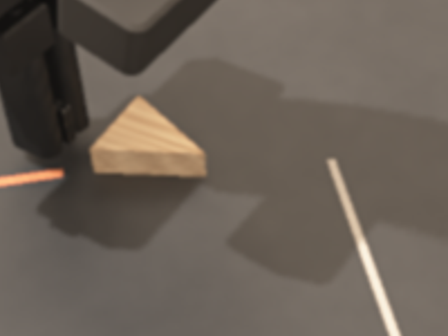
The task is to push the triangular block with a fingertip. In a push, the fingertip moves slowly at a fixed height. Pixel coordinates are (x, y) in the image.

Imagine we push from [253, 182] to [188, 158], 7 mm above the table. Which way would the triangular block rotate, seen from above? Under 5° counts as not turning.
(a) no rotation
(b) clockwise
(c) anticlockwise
a

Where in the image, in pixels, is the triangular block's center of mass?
[145, 143]
